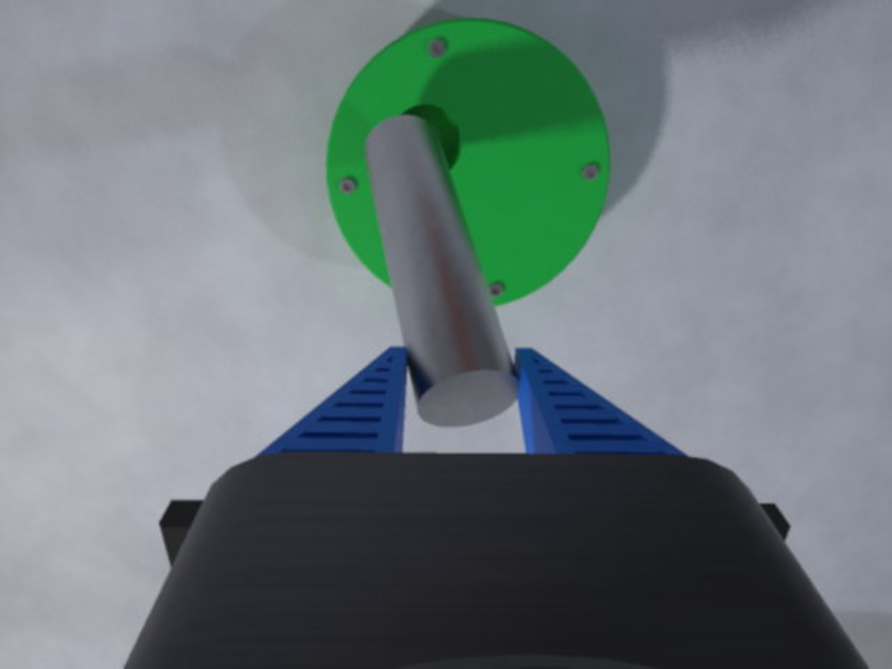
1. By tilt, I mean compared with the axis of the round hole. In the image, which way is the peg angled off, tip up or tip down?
Tip up
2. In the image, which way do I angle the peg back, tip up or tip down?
Tip down
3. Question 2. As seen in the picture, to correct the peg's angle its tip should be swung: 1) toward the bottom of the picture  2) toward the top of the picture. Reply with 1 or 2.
1
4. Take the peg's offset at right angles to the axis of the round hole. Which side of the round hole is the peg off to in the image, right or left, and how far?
Left, 7.3 mm
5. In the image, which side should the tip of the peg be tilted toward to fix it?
Right
